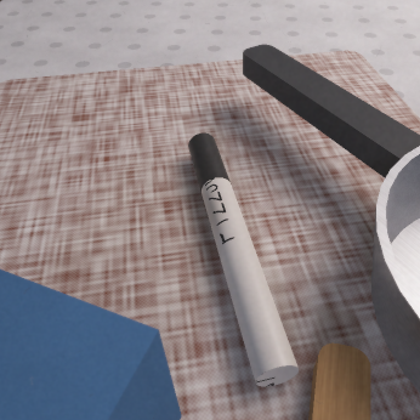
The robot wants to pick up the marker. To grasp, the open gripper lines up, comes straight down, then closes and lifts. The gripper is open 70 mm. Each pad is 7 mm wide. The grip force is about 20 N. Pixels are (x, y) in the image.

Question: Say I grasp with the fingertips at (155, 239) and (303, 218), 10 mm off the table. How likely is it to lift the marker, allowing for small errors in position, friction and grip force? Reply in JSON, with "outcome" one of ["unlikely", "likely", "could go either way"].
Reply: {"outcome": "could go either way"}
